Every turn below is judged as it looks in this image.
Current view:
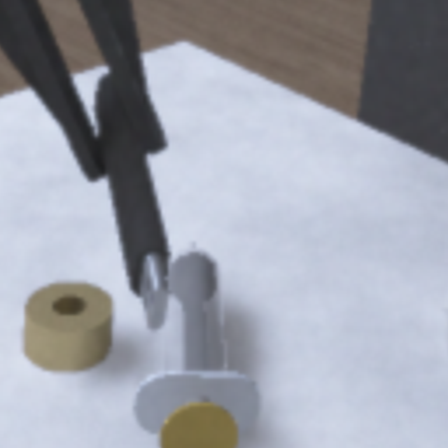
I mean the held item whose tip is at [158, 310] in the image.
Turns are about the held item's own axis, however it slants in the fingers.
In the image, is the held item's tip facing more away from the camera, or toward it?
toward
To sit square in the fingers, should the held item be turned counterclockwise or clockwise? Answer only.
counterclockwise
